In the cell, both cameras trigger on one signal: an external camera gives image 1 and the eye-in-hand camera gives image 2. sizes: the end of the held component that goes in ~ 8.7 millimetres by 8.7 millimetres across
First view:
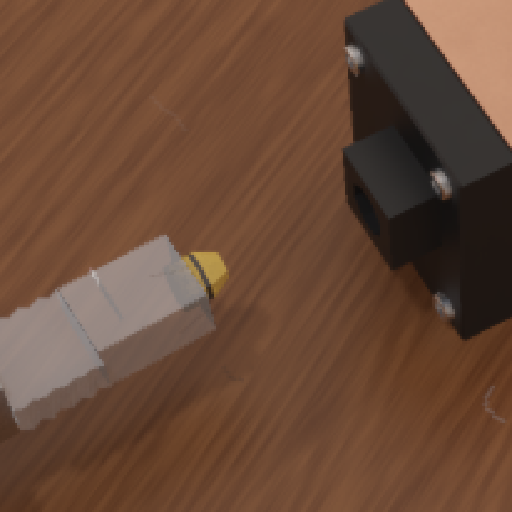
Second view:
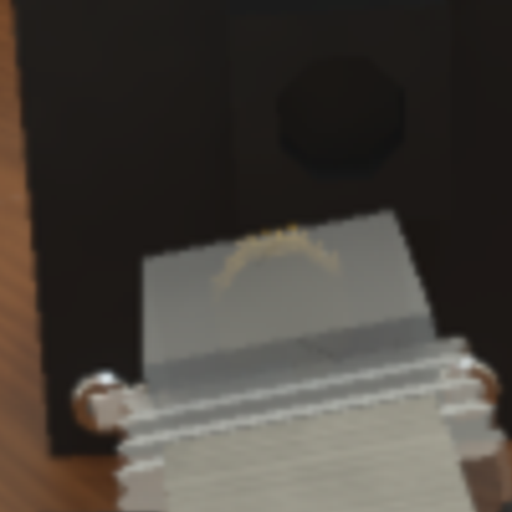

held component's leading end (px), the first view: [221, 264]
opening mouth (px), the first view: [367, 210]
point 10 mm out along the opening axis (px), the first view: [317, 234]
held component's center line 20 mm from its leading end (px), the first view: [120, 317]
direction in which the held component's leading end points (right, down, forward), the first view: [0.84, -0.41, 0.36]
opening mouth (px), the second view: [341, 119]
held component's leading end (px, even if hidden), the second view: [276, 277]
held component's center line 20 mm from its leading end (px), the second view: [293, 376]
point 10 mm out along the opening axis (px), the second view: [346, 150]
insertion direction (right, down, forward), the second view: [0.05, -0.34, 0.94]
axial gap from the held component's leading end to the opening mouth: 26.7 mm
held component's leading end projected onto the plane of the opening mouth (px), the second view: [273, 175]
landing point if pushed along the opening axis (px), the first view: [353, 201]
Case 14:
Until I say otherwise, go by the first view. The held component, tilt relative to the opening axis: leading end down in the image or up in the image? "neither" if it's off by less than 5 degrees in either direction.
neither
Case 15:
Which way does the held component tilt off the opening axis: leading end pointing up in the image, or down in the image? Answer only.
up
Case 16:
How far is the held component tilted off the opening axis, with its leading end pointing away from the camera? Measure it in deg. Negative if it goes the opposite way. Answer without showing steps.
1
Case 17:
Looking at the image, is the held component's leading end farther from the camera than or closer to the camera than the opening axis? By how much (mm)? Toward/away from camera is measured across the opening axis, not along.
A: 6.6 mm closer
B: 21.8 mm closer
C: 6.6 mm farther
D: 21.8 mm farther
C
